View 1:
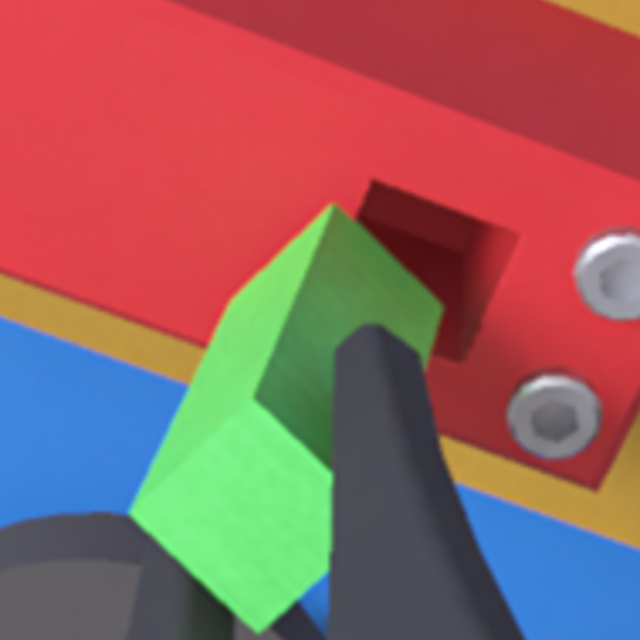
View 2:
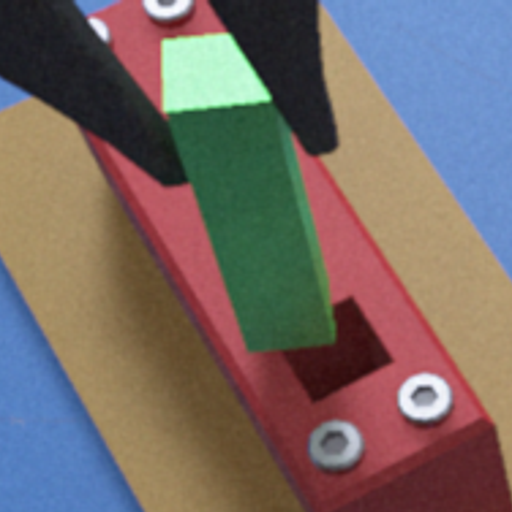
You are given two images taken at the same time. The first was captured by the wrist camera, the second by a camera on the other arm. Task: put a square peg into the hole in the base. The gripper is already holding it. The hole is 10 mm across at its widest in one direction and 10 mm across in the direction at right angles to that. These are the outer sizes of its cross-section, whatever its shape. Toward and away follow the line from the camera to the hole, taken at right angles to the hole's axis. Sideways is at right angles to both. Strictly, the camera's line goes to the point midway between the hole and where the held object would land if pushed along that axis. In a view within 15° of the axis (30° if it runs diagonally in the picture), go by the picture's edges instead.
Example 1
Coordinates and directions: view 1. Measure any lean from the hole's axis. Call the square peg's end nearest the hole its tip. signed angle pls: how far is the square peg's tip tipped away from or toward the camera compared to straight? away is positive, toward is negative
+7°
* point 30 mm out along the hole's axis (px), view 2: [265, 175]
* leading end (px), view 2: [288, 315]
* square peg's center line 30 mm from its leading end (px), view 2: [223, 95]
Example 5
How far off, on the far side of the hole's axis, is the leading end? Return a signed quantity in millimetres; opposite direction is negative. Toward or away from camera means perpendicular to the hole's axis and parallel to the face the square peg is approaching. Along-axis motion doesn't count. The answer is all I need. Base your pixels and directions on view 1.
1.0
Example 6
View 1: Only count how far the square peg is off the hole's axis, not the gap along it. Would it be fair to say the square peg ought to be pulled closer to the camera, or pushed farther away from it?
pulled
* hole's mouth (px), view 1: [417, 274]
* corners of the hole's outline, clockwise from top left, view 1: [373, 180], [522, 236], [460, 366], [314, 312]
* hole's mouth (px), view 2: [332, 348]
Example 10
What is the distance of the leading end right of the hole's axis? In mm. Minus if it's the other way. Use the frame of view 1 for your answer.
-4.9
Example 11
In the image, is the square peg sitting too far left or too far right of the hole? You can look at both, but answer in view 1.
Left
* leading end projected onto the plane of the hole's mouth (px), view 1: [338, 282]
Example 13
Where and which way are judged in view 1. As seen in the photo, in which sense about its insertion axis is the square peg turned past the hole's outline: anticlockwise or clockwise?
clockwise
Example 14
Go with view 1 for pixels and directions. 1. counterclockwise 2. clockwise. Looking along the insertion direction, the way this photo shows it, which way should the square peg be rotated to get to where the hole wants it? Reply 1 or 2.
1
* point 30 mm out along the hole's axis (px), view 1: [405, 528]
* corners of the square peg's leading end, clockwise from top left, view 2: [243, 289], [329, 279], [334, 343], [247, 353]
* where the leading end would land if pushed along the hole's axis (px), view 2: [294, 329]
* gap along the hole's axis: 2.8 mm
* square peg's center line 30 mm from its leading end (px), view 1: [263, 495]
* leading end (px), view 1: [336, 303]
